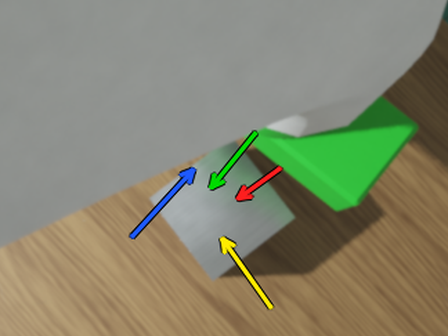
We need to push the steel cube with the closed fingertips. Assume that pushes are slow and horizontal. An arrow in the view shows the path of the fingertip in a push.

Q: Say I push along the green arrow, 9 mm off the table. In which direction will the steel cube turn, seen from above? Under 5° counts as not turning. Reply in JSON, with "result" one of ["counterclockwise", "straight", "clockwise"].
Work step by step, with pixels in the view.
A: The push goes from (255, 133) to (211, 186).
In the view, it goes mostly down.
The center of mass is at (220, 211).
The push's line passes left of the center of mass.
Pushing down, left of the center of mass, turns it counterclockwise.
Answer: {"result": "counterclockwise"}
